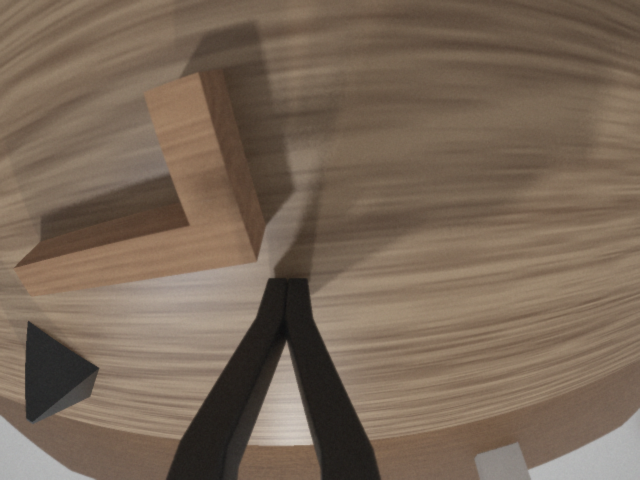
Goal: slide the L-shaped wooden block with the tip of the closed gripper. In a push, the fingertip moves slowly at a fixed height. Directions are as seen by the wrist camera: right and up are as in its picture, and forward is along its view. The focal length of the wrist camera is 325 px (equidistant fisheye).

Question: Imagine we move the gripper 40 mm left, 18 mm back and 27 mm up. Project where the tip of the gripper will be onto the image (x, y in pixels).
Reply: (173, 221)

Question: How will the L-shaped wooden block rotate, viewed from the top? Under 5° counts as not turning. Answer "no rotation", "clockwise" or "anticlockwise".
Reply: anticlockwise
